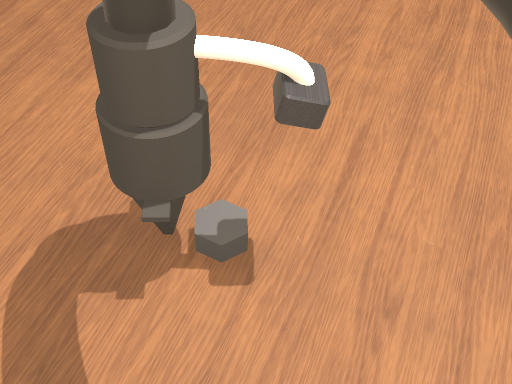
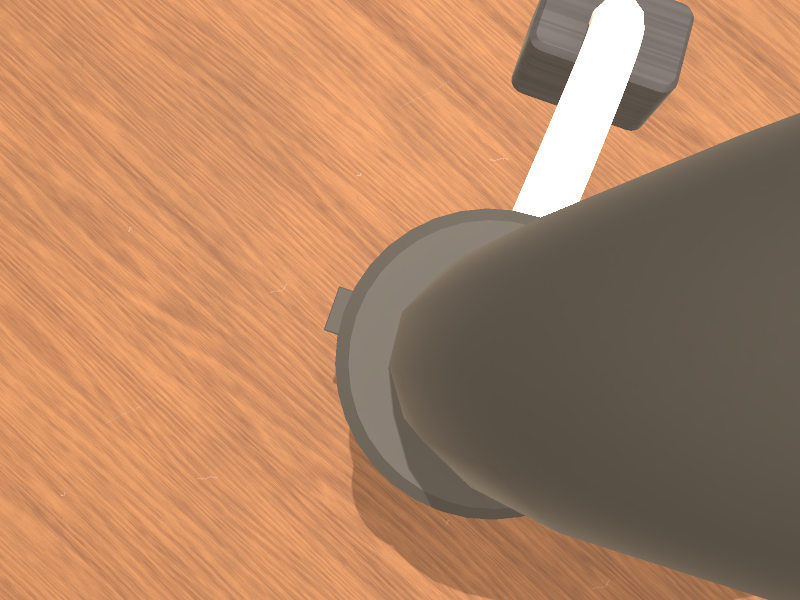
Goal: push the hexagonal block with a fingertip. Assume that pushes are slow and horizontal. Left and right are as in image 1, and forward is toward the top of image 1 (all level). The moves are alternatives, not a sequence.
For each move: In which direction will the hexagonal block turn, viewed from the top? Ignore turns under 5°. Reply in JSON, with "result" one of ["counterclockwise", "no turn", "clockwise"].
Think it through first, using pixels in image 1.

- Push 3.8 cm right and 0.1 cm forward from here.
Center of mass: (221, 230)
Path: (168, 228) to (214, 228)
Looking along the push, its line passes 0.1 cm right of the center of mass.
That leaves almost no lever to turn it.
Answer: {"result": "no turn"}

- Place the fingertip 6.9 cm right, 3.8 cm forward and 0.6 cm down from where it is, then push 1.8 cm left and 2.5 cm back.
Center of mass: (221, 230)
Path: (252, 201) to (231, 222)
The line of the push goes through the center of mass.
That leaves almost no lever to turn it.
Answer: {"result": "no turn"}

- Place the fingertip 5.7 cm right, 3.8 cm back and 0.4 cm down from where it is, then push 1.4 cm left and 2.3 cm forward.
Center of mass: (221, 230)
Path: (236, 270) to (219, 247)
Looking along the push, its line passes 0.9 cm left of the center of mass.
Pushing on the left turns it clockwise.
Answer: {"result": "clockwise"}

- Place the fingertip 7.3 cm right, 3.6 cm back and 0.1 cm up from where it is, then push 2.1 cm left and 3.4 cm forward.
Center of mass: (221, 230)
Path: (257, 264) to (231, 231)
Looking along the push, its line passes 0.5 cm right of the center of mass.
Pushing on the right turns it counterclockwise.
Answer: {"result": "counterclockwise"}

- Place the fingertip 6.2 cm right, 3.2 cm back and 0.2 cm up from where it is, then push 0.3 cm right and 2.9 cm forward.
Center of mass: (221, 230)
Path: (243, 259) to (246, 230)
Looking along the push, its line passes 2.1 cm right of the center of mass.
Pushing on the right turns it counterclockwise.
Answer: {"result": "counterclockwise"}

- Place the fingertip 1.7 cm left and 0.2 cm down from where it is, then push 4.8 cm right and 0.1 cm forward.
Center of mass: (221, 230)
Path: (148, 230) to (207, 230)
The line of the push goes through the center of mass.
That leaves almost no lever to turn it.
Answer: {"result": "no turn"}
